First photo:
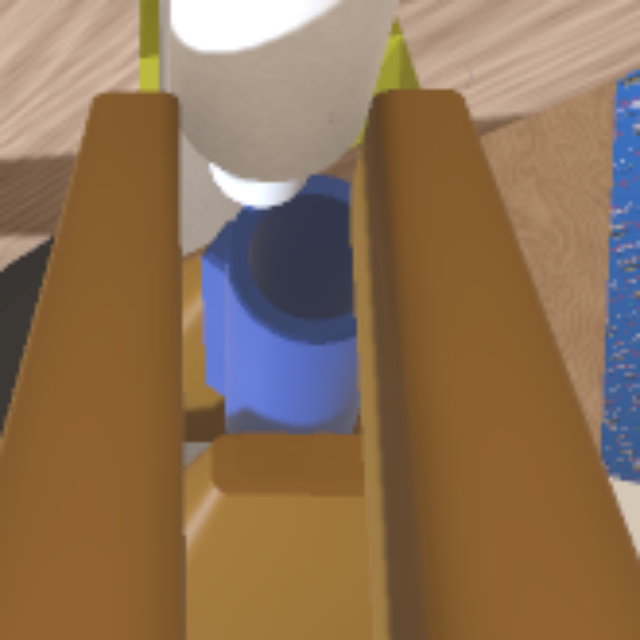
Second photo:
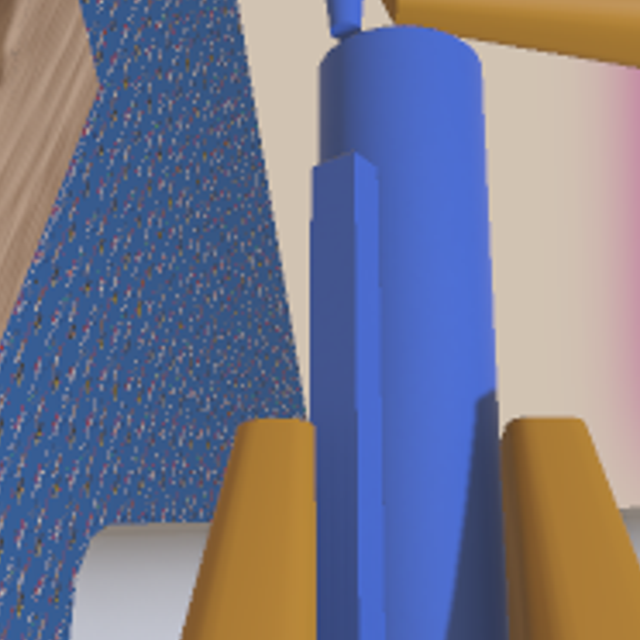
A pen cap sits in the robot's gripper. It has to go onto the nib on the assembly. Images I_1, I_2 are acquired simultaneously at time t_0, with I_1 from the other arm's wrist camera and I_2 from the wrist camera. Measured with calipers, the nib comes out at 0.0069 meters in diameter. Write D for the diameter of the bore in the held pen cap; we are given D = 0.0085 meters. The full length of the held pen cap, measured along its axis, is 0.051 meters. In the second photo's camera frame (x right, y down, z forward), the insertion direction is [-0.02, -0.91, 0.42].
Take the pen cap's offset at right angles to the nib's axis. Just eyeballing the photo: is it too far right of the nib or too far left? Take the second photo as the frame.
It's too far right.

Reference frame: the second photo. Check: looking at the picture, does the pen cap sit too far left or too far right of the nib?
Too far right

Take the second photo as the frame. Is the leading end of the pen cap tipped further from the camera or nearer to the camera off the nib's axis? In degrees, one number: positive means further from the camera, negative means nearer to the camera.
-2

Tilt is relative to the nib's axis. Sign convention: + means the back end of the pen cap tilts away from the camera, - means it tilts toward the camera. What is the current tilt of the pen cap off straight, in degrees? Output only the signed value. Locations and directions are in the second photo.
+2

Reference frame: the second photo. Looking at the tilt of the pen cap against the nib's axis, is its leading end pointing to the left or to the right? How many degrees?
1° right

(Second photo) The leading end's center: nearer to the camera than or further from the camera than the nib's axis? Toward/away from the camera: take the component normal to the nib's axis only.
Further
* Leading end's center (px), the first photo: (314, 256)
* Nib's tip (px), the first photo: (255, 196)
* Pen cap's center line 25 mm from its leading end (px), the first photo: (299, 352)
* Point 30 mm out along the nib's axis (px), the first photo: (238, 322)
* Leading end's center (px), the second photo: (399, 70)
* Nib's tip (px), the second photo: (345, 32)
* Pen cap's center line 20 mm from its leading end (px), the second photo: (405, 335)
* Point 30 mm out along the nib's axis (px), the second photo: (353, 449)
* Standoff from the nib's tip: 0.6 mm
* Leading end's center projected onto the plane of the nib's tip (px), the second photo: (399, 64)
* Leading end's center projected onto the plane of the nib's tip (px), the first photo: (315, 253)
